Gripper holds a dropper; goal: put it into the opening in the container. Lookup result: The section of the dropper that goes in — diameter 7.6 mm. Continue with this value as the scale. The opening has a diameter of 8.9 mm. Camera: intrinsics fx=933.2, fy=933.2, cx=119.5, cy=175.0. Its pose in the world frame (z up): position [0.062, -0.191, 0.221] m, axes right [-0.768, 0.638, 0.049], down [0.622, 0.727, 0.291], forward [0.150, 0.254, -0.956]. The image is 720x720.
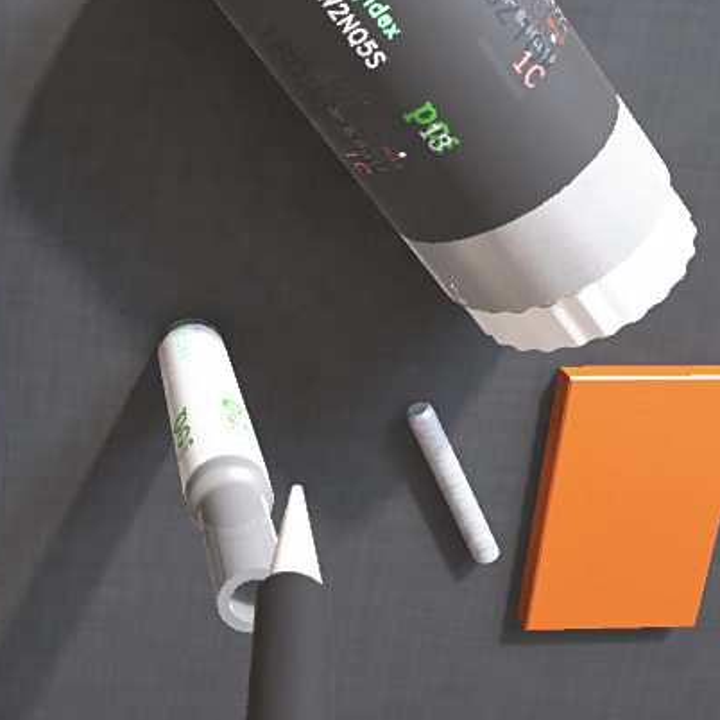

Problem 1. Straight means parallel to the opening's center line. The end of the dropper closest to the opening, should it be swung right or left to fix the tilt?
It should be swung left.
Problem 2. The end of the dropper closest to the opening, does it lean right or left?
It leans right.
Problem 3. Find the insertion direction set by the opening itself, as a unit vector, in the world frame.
[0.00, 0.00, -1.00]
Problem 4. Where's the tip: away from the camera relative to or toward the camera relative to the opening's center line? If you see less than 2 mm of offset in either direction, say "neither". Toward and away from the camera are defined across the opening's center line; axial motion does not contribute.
Toward
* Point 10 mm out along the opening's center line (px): (267, 646)
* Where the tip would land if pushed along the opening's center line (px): (282, 451)
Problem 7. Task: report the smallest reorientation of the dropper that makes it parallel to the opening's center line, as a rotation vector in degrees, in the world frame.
[-9, -11, 0]
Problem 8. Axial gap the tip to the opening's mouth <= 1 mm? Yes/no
No
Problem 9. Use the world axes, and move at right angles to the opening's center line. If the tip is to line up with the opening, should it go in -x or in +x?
+x
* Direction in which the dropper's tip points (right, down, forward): [0.19, -0.29, 0.94]
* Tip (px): (296, 489)
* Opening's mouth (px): (255, 601)
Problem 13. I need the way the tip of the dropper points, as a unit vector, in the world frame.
[-0.19, 0.15, -0.97]
